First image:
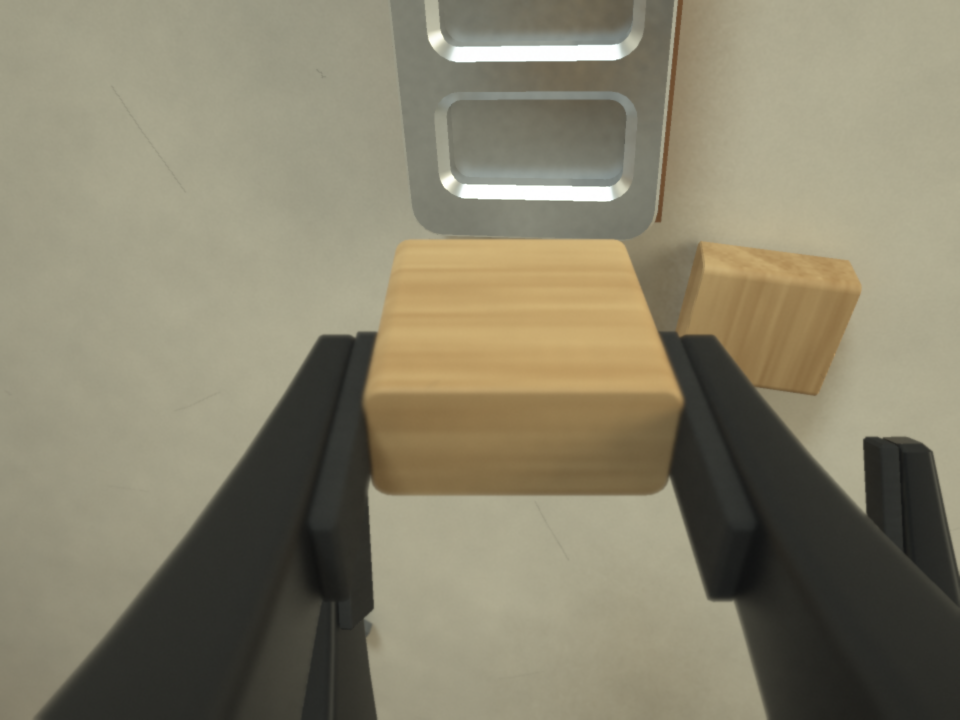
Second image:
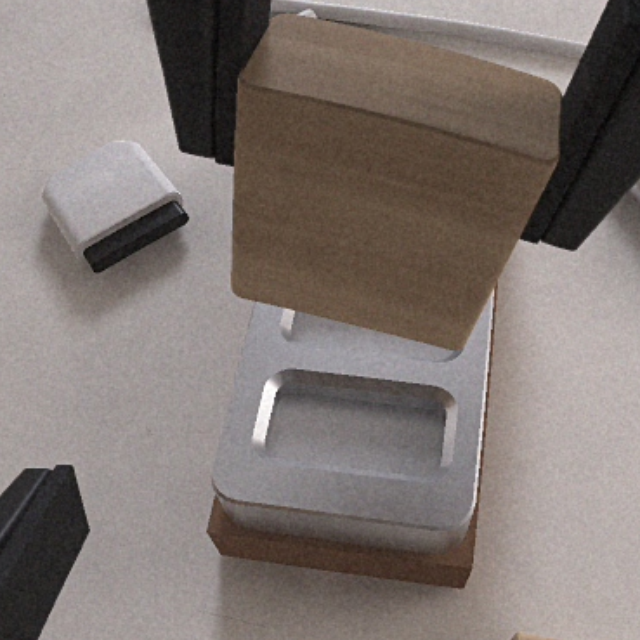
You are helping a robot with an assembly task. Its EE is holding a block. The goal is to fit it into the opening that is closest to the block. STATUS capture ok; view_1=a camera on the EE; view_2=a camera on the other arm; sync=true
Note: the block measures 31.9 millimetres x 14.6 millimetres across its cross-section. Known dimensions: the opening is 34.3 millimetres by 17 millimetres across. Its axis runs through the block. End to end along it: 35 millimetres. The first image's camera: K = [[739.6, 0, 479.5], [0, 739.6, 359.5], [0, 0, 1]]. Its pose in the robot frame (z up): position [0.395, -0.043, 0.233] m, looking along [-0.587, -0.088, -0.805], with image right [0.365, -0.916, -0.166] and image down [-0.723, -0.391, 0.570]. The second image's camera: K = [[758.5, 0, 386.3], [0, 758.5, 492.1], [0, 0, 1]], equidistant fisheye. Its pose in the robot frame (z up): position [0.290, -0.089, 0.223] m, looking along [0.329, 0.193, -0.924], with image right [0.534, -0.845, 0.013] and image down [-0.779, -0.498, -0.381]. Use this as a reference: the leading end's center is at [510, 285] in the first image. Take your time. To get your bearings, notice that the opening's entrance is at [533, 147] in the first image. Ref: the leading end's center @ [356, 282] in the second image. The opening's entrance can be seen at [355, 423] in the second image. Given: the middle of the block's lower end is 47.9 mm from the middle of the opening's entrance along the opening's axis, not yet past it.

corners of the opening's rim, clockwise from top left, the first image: [443, 102], [627, 102], [621, 191], [449, 188]
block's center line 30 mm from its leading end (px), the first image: [519, 417]
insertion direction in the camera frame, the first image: [0.17, -0.57, 0.80]
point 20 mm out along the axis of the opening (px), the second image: [352, 368]
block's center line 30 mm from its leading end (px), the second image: [400, 112]
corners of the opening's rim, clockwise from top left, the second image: [277, 375], [449, 396], [439, 475], [259, 451]
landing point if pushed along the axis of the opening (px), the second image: [362, 440]
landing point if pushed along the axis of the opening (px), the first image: [543, 165]
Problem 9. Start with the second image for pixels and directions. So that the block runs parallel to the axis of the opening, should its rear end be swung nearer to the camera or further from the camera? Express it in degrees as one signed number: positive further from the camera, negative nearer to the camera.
+1
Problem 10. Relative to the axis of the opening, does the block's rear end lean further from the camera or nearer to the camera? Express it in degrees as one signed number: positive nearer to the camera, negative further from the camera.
+1
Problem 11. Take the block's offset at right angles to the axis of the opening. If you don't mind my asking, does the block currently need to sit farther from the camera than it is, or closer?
farther
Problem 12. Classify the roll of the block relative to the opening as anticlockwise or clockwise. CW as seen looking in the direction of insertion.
clockwise
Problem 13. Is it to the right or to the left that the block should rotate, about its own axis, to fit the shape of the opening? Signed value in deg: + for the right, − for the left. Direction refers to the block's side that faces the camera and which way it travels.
+3
